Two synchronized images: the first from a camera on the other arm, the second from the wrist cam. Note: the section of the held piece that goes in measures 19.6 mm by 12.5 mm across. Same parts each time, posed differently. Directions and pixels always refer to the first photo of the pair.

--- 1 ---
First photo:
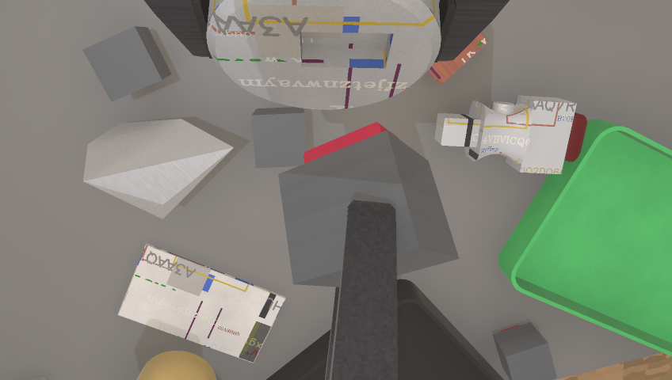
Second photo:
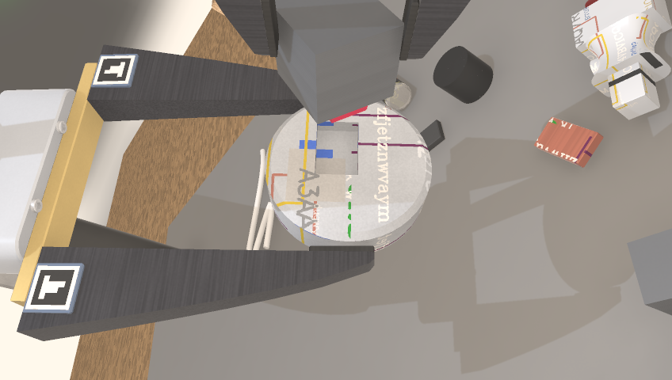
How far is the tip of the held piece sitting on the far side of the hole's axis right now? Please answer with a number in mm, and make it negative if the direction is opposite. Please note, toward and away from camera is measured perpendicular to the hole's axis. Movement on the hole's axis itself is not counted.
-1.4

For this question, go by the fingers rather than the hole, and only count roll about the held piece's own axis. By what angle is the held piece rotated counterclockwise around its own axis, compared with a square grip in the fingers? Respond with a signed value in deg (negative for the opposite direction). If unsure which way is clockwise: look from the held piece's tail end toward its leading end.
31

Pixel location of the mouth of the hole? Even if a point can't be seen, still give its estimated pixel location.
(345, 51)

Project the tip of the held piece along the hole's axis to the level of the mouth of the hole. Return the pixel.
(351, 47)

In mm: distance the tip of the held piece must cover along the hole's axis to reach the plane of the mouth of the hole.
26.1 mm

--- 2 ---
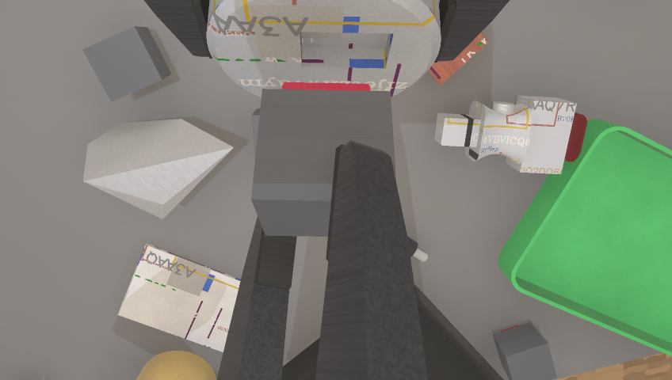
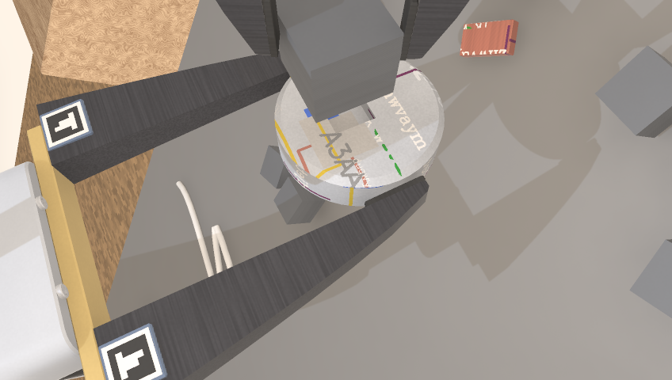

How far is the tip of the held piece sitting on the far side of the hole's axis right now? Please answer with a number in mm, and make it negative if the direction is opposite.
-4.7

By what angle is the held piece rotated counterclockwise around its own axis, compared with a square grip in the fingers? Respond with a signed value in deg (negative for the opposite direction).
27

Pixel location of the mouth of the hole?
(345, 51)

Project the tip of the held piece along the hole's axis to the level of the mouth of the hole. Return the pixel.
(326, 39)

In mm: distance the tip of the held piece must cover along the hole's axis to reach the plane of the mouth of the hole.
15.4 mm

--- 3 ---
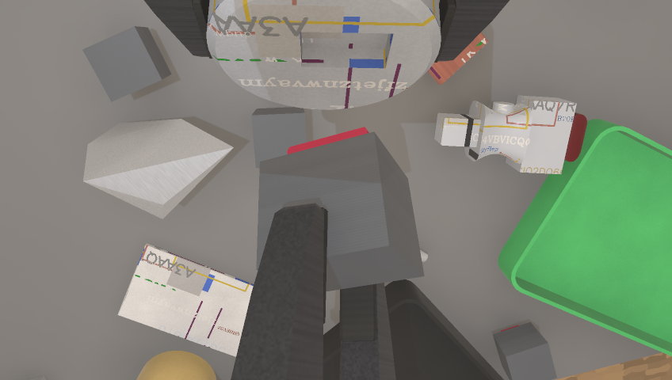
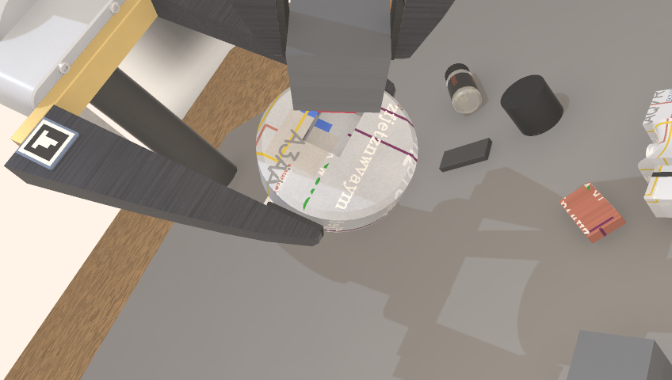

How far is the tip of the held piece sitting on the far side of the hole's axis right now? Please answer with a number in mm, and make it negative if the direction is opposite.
0.1

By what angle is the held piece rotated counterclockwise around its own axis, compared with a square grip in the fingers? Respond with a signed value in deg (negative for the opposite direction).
0

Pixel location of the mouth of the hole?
(345, 51)

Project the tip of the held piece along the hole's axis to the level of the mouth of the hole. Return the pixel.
(336, 51)

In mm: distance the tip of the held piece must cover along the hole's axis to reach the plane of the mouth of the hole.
26.4 mm

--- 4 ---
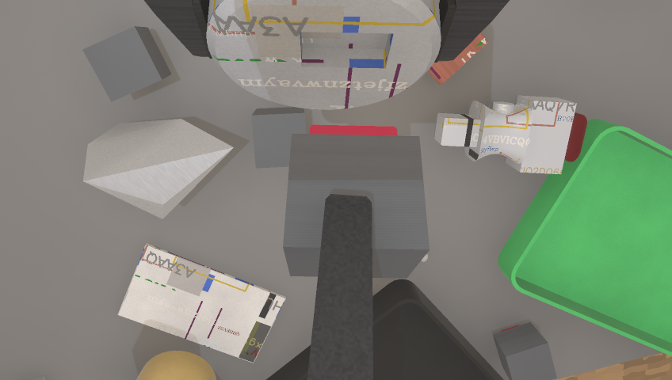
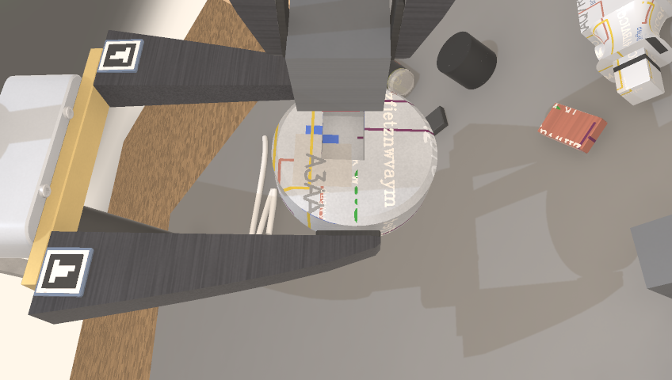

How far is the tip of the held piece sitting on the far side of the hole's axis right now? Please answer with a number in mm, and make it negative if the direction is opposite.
-1.3

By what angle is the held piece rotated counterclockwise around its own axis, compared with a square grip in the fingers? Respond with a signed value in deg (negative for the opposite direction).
0

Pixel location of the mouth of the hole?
(345, 51)

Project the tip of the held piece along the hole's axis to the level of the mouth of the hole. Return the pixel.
(351, 48)

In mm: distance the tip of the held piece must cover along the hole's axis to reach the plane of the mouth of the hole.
24.4 mm
